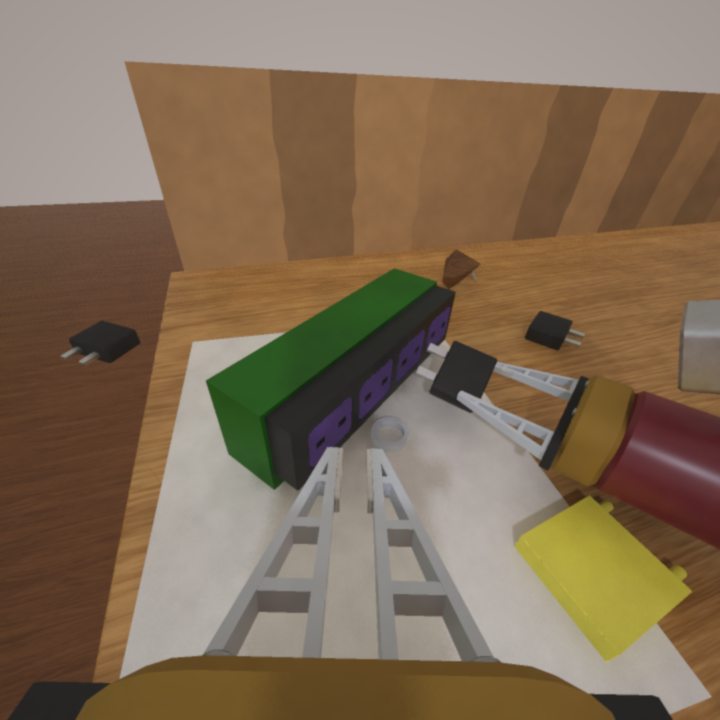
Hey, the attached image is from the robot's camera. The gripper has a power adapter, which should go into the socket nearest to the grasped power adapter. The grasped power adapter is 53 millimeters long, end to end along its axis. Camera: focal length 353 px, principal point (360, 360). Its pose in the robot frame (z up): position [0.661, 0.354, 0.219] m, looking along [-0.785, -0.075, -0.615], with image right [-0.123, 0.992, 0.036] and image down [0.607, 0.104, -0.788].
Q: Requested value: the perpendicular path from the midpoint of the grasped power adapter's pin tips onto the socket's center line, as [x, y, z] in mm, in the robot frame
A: [-0.3, 0.2, -3.1]
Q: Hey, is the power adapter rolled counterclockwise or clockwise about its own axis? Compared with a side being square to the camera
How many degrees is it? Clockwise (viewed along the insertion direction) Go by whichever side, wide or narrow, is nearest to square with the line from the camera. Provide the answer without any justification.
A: 21° clockwise
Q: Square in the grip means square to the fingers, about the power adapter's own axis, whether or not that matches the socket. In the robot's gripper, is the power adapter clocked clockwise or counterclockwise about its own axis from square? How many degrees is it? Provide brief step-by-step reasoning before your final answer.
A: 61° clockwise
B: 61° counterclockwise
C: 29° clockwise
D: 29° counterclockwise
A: Across its tip, its midline runs from (415, 372) to (429, 343)
Square in the fingers, that would run from (416, 368) to (428, 348)
So it's rolled about 29° counterclockwise
So: D
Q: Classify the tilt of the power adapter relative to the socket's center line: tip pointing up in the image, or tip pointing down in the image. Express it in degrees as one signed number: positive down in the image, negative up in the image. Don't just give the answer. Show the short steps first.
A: Tip at (422, 358)
50 mm back along its center line: (481, 384)
If it were straight, that would be at (481, 383)
The difference has a component of 1.4 px down in the image
At about 1.3 px/mm, that's 1.4 / 1.3 = 1.1 mm
Its rear end leans asin(1.1 / 50) = 1° that way, so its tip points up in the image
So: -1
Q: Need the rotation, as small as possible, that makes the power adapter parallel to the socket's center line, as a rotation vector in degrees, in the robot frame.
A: [8, -5, -10]
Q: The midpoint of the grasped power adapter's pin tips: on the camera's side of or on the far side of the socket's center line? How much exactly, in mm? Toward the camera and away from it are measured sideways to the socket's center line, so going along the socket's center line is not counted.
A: Can't tell exactly from this view: probably between 5.0 mm to the camera's side and 6.0 mm to the far side. A closer look or another angle would help.
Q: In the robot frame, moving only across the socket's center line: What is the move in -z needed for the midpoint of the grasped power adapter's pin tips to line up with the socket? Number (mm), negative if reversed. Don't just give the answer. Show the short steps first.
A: Move down in the image ≈ 2.2 mm, along [0.55, -0.30, -0.78]
Move away from the camera ≈ 2.2 mm, along [-0.68, 0.38, -0.63]
z: 2.2 × -0.78 + 2.2 × -0.63 = -3.1 mm
So: 3.1
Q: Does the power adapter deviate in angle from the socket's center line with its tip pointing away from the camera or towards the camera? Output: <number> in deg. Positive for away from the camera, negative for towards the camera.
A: -13
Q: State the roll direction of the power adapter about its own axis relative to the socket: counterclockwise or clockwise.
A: counterclockwise
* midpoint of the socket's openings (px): (410, 355)
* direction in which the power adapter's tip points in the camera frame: [-0.88, -0.42, 0.22]
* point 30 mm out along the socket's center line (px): (443, 370)
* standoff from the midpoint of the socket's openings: 10.8 mm
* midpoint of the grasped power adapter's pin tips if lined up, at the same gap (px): (422, 360)
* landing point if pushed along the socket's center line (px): (411, 353)
